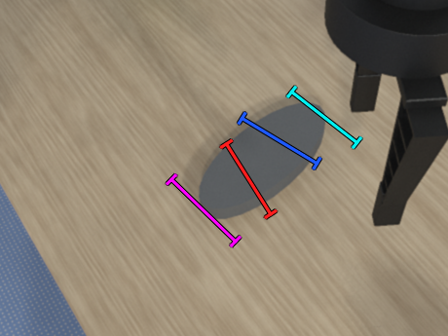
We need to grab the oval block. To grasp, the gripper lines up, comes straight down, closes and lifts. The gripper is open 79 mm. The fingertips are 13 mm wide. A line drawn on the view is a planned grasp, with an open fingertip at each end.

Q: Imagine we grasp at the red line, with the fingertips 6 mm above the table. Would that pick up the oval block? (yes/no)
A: yes
